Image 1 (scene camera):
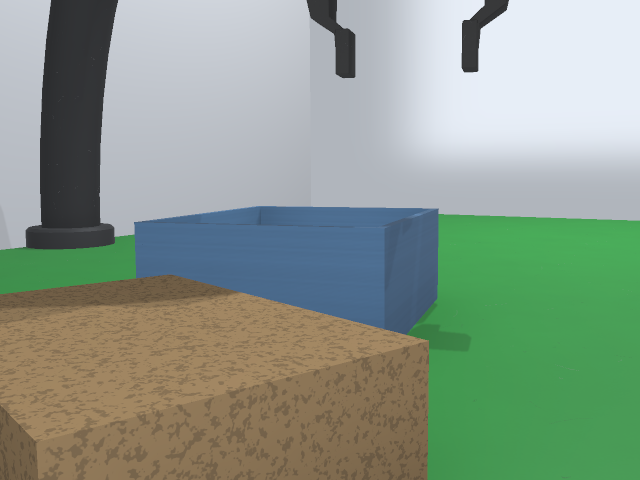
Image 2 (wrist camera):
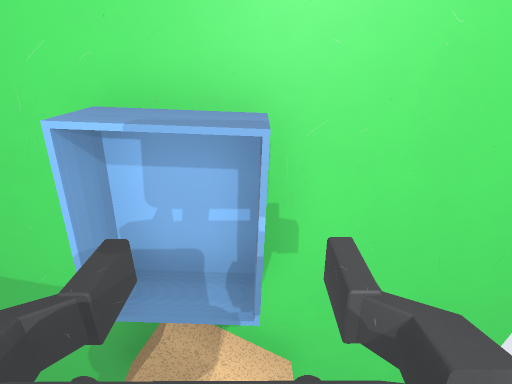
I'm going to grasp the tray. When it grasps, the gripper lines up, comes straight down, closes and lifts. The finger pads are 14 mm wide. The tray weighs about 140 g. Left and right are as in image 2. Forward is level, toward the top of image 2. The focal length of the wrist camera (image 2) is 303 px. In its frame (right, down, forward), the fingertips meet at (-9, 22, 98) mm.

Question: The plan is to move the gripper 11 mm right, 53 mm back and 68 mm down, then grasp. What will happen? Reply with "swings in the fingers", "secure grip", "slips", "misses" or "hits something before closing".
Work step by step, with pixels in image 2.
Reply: Open fingertips: (209, 266) and (313, 265)
Their height above the table: 65 mm
Way in: clear.
Between the pads: nothing. They close 10 mm short of it.
Answer: misses
